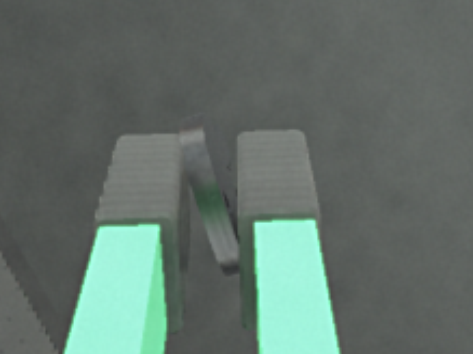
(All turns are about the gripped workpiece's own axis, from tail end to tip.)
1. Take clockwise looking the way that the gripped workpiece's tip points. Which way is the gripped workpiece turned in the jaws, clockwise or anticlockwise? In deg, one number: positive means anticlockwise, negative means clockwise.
16

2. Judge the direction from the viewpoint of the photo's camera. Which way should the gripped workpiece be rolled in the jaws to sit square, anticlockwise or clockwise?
Clockwise
